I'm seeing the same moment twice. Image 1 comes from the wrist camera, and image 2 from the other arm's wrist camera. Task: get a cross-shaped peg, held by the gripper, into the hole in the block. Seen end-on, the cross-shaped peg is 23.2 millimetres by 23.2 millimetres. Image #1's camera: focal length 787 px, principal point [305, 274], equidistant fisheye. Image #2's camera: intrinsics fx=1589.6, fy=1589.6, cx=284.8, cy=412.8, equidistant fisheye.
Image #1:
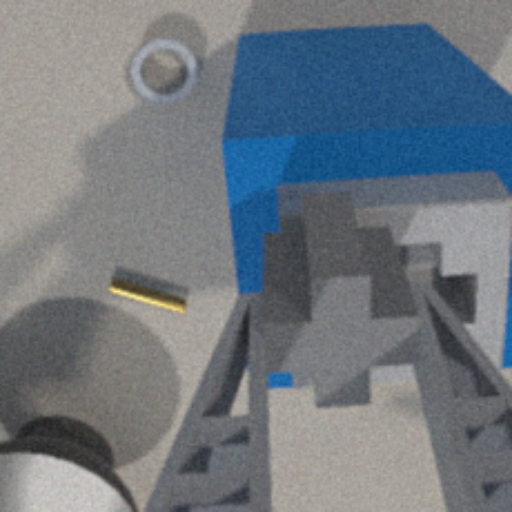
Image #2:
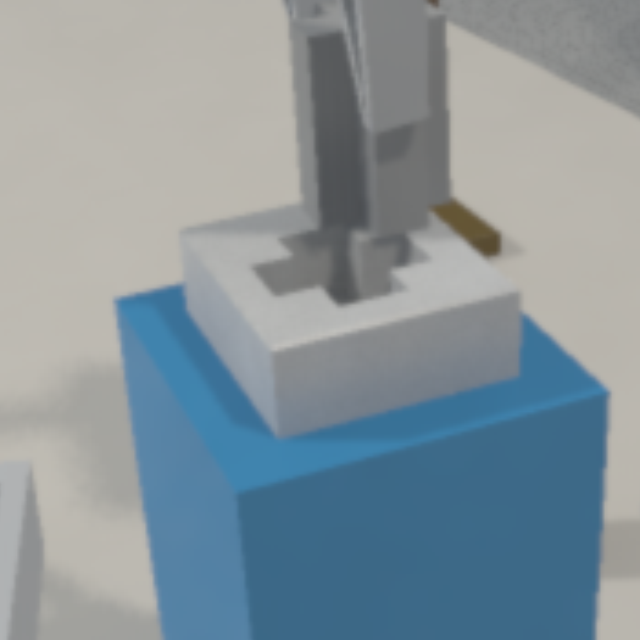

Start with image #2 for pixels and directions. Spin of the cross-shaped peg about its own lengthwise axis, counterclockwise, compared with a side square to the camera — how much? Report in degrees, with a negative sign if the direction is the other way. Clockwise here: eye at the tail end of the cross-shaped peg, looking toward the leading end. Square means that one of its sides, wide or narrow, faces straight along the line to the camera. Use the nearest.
21
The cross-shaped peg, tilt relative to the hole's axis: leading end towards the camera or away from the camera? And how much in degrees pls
0°
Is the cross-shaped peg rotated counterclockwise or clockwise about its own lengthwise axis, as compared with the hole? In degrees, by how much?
clockwise, 1°
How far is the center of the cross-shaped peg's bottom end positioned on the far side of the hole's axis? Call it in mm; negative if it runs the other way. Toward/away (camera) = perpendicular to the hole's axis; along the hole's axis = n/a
20
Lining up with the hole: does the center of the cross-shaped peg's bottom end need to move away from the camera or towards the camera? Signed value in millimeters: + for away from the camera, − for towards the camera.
-20
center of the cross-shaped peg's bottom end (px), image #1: [327, 250]
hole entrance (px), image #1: [412, 303]
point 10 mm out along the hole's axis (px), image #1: [421, 330]
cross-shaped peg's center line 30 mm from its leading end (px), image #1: [340, 336]
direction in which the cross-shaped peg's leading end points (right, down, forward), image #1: [-0.04, -0.46, 0.89]
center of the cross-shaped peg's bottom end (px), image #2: [376, 205]
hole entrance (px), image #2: [340, 263]
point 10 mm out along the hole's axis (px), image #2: [337, 204]
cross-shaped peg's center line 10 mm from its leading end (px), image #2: [373, 150]
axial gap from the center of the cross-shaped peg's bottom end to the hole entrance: 0 mm
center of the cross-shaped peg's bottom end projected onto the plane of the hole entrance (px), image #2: [376, 207]
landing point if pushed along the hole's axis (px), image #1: [327, 250]
